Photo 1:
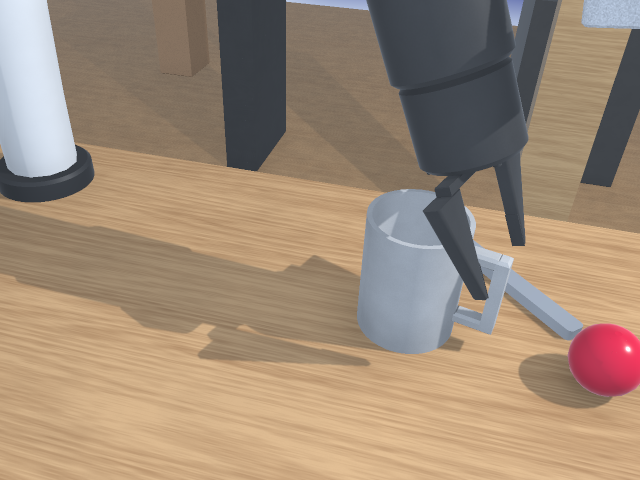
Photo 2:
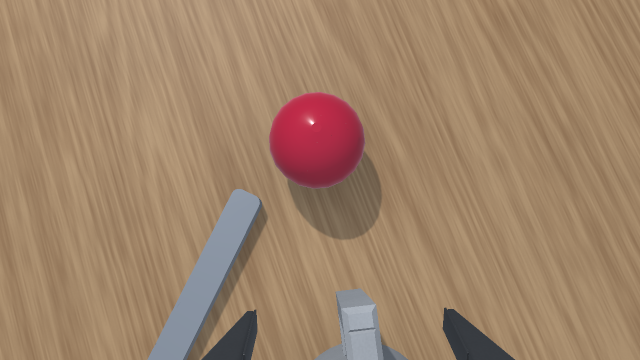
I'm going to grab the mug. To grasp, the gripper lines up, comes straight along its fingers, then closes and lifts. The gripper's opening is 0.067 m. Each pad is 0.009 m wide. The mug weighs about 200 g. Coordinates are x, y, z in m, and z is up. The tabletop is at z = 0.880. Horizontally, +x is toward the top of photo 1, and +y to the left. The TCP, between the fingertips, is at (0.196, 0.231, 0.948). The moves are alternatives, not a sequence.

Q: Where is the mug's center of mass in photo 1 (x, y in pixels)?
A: (419, 280)

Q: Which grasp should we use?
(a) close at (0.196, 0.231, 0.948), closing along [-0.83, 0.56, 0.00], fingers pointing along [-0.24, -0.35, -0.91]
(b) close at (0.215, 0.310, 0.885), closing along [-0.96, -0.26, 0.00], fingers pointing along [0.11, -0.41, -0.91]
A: (a)
